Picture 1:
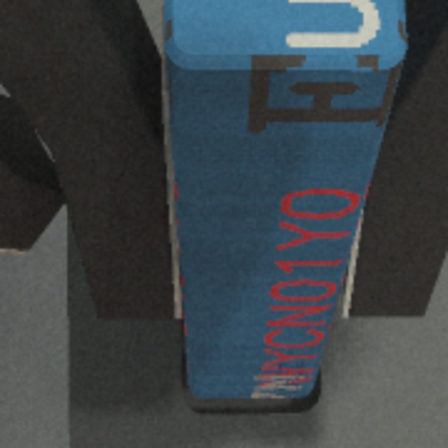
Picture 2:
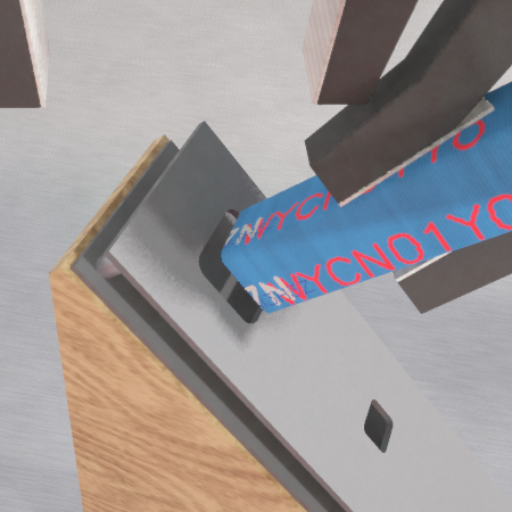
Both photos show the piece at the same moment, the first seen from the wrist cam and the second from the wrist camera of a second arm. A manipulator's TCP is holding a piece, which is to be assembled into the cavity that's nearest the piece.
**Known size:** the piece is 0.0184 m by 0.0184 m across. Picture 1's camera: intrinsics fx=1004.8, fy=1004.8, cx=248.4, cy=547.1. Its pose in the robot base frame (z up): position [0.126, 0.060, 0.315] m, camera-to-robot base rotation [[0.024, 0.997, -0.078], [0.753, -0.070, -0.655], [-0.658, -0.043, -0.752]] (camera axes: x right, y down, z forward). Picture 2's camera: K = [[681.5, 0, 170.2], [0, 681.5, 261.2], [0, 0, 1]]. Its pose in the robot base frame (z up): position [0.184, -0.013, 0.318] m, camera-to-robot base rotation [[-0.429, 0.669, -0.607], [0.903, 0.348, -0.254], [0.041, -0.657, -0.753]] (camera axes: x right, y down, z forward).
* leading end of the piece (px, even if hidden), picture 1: (250,340)
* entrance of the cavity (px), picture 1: (250,345)
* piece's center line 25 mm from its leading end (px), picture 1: (257,259)
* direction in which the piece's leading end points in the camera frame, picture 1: [-0.03, 0.20, 0.98]
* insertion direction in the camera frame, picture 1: [-0.03, 0.08, 1.00]
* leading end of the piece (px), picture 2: (253,261)
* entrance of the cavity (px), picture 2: (241,265)
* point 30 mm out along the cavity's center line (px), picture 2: (352,228)
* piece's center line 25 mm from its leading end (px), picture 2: (351,221)
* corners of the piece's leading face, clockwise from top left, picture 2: (241,211), (284,264), (266,313), (219,258)
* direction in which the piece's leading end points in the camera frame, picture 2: [-0.70, 0.32, 0.64]
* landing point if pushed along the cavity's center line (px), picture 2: (240,266)
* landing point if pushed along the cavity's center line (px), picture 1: (249,348)

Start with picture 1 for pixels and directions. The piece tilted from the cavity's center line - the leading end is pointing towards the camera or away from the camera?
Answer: towards

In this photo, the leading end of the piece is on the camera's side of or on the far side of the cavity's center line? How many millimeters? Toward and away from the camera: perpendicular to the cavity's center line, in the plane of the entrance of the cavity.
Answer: 0.4 mm to the camera's side
